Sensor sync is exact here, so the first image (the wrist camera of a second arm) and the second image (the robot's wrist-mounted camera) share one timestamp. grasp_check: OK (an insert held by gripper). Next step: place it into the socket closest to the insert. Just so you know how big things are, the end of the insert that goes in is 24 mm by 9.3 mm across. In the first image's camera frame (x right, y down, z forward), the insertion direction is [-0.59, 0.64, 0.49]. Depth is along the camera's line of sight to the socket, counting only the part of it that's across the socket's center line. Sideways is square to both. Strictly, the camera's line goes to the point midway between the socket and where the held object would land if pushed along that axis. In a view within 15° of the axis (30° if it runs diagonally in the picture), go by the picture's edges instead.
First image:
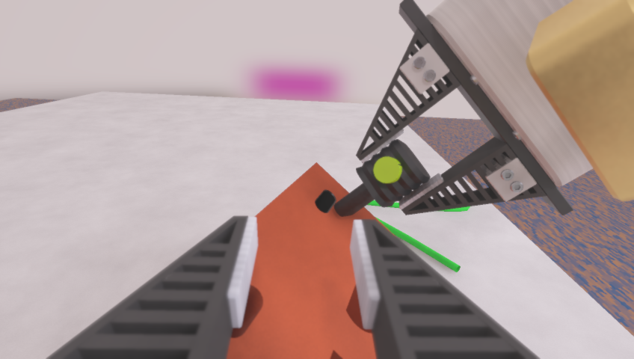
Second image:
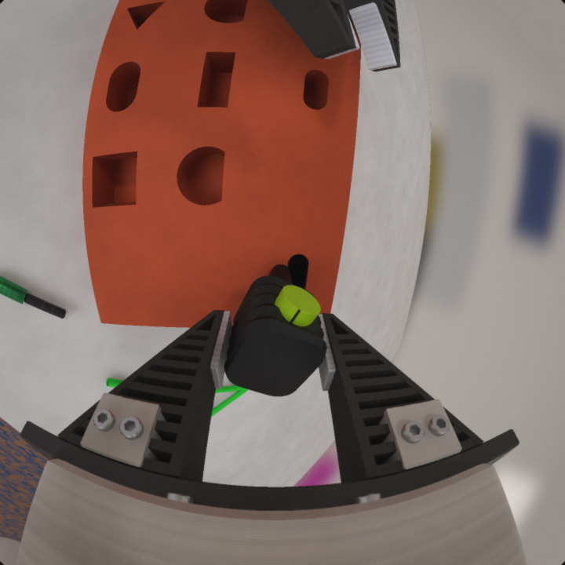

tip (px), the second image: x=273, y=283
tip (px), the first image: x=343, y=210
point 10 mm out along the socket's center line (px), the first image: x=335, y=190
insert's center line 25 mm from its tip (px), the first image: x=374, y=187

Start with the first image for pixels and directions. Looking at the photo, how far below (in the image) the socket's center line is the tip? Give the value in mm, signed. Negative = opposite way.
11.5

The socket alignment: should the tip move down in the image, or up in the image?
up
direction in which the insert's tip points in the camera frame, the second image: [-0.03, -0.50, 0.87]
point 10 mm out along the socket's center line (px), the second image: x=301, y=286
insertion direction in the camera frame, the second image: [-0.18, -0.38, 0.91]

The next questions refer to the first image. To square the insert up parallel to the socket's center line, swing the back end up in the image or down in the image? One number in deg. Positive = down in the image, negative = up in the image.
-7

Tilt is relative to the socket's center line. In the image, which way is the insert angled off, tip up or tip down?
Tip up
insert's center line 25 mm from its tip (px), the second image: x=273, y=314

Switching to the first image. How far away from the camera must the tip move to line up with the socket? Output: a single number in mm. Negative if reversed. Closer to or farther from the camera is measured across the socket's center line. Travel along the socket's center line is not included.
-3.4

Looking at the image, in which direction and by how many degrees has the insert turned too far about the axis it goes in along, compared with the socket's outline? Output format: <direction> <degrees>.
clockwise 22

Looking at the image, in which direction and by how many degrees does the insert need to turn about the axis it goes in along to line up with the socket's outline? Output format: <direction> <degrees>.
counterclockwise 22
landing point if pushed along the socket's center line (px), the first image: x=340, y=212

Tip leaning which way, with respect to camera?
Toward the camera.

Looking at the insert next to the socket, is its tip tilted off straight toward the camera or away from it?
Its tip is tilted off toward the camera.

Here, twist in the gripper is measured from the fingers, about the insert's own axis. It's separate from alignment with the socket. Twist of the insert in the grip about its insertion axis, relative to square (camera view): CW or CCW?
CW

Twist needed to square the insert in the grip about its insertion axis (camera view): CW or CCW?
CCW
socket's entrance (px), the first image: x=326, y=200
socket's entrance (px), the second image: x=296, y=278
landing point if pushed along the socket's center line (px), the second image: x=273, y=282
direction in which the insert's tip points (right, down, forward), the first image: [-0.73, 0.58, 0.36]
